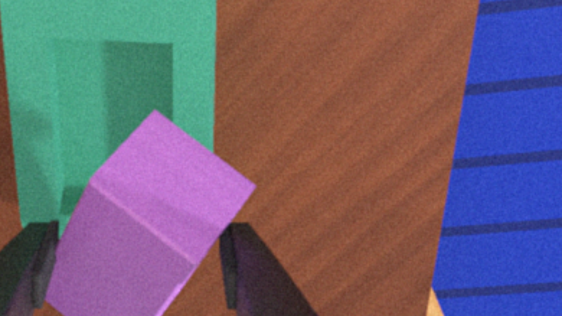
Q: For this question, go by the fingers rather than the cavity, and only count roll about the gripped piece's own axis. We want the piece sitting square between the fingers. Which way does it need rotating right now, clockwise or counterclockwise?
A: It needs rotating counterclockwise, by 22°.

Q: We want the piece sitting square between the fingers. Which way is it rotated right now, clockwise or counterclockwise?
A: Right now it's rotated clockwise, by 22°.

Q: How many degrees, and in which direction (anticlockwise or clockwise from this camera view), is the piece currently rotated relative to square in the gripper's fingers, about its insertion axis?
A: 22°, clockwise

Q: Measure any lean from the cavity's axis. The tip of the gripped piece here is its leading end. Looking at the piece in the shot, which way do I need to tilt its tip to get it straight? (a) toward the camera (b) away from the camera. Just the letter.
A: b

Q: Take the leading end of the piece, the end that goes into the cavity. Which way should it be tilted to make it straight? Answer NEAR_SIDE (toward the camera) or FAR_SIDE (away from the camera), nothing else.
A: FAR_SIDE

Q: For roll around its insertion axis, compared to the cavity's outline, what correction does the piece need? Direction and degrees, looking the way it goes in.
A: Counterclockwise 25°

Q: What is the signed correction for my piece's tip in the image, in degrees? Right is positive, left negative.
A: -24°

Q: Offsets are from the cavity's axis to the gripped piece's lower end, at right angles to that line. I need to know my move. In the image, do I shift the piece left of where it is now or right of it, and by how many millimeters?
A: Left of it, 13.6 mm

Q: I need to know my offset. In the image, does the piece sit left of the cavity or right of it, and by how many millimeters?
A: Right of it, 13.6 mm

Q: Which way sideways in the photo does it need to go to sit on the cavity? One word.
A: left

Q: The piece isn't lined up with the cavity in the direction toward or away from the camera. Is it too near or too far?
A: Too far
